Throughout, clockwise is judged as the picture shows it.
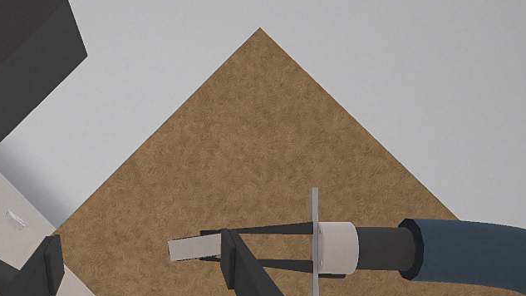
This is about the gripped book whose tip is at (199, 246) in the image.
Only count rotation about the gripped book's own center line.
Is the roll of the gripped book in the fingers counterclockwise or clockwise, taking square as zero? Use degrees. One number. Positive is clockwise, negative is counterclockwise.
-9

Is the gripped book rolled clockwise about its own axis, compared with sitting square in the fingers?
no
